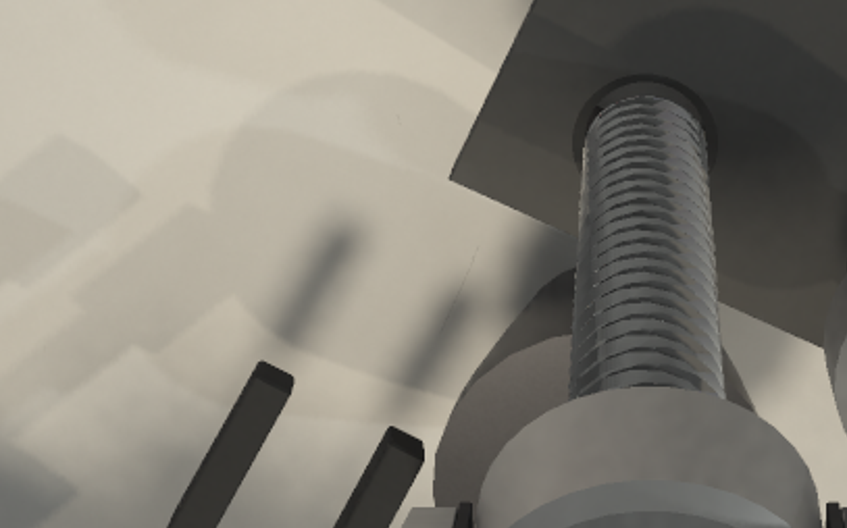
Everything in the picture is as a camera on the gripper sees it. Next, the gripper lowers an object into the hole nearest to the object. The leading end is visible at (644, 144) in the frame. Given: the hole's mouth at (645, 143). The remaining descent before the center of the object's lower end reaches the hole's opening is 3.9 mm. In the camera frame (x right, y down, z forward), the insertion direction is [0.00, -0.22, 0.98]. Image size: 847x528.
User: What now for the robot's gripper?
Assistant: Tilt the object's back end 11° toward the viewer, pivoting on its leading end. Move the object 1 mm away from the viewer. Then push it straight in.
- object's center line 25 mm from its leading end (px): (645, 233)
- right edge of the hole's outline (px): (706, 144)
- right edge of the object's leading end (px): (700, 144)
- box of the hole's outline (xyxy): [584, 85, 705, 200]
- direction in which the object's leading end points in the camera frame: [-0.01, -0.41, 0.91]
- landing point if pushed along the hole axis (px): (644, 136)
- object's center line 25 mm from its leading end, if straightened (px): (644, 203)
